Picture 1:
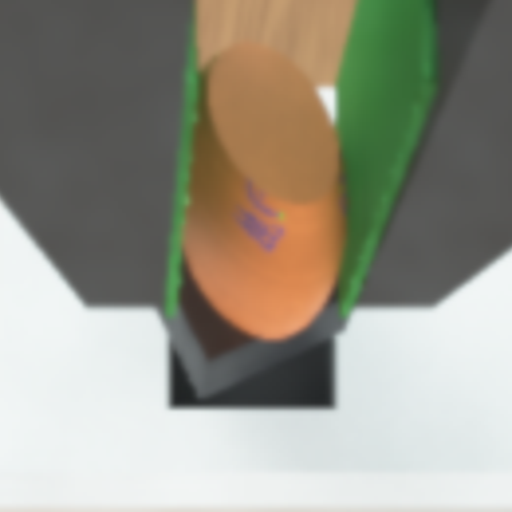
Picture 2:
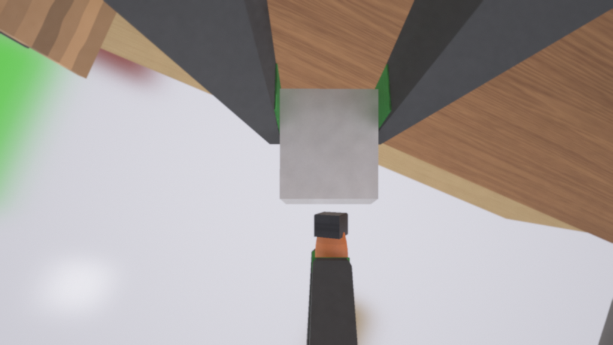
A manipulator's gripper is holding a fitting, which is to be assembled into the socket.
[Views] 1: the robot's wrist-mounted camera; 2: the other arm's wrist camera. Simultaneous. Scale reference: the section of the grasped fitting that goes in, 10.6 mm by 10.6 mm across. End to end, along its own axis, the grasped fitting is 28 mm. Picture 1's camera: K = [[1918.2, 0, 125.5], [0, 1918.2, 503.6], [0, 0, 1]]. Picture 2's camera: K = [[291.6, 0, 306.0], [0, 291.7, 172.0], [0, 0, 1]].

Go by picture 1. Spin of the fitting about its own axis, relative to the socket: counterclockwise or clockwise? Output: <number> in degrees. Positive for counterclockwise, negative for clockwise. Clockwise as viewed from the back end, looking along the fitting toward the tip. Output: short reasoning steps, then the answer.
Across its tip, its midline runs from [168, 330] to [303, 267]
Matched to the socket, that would run from [160, 298] to [312, 299]
So it's rolled about 26° counterclockwise
So: 26
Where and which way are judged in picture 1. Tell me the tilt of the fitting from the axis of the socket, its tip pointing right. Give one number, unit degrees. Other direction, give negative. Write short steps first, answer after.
Tip at [236, 298]
20 mm back along its center line: [260, 184]
If it were straight, that would be at [258, 184]
The difference has a component of 2.3 px right
At about 17.71 px/mm, that's 2.3 / 17.71 = 0.1 mm
Its back end leans asin(0.1 / 20) = 0° that way
So: 0
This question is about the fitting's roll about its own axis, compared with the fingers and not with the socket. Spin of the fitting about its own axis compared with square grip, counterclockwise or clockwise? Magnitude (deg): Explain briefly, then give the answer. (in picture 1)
Across its tip, its midline runs from [168, 330] to [303, 267]
Square in the fingers, that would run from [160, 298] to [312, 299]
So it's rolled about 26° counterclockwise
So: counterclockwise, 26 degrees
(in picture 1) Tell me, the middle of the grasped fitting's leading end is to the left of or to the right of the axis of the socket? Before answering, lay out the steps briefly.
Tip at [236, 298], socket at [251, 328]
Gap along the axis ≈ 6.1 mm
Pushed straight in, it lands at [230, 327]
Its miss has a component of 20.5 px left
Scale that way ≈ 14.34 px/mm
Offset = 20.5 / 14.34 = 1.4 mm
So: left
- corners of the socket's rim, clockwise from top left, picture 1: [167, 248], [333, 249], [337, 409], [167, 409]
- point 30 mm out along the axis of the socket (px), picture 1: [289, 159]
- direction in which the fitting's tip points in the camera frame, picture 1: [-0.01, 0.22, 0.98]
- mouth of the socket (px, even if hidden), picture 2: [331, 198]
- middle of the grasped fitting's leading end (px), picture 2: [331, 213]
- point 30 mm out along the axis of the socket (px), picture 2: [331, 273]
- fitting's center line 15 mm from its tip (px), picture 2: [331, 250]
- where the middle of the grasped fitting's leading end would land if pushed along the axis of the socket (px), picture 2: [331, 198]
